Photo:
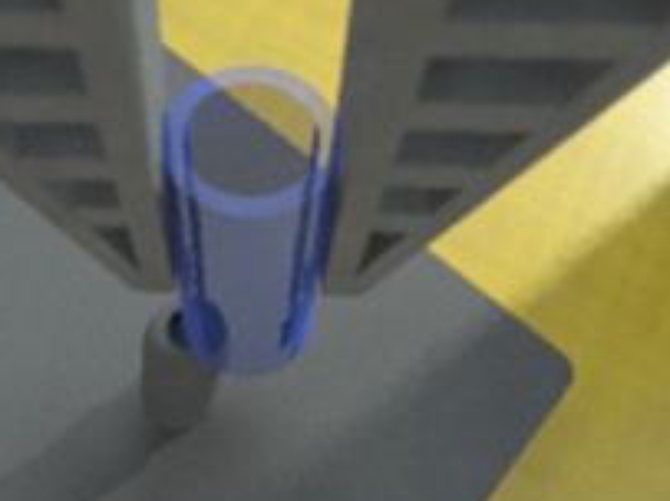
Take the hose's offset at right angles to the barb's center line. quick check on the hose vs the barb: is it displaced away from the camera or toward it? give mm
away from the camera, 3 mm

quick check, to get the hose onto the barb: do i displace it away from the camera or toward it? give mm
toward the camera, 3 mm

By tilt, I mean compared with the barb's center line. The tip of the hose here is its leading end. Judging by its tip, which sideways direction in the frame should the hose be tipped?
Left

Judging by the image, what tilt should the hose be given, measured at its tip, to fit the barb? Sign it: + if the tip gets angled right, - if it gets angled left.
-6°

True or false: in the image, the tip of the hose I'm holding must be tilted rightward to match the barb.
False

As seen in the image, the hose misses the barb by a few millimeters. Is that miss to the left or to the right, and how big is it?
To the right, 7 mm
